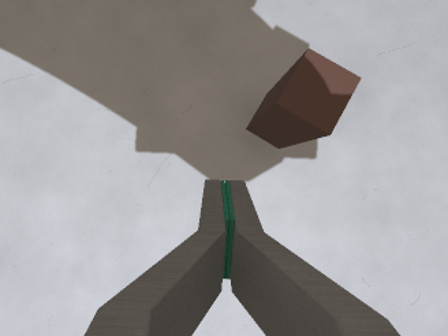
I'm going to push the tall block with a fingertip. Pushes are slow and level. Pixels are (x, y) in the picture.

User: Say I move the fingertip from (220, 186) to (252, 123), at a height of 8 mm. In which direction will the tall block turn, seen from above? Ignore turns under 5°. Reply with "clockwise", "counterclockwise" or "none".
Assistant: clockwise
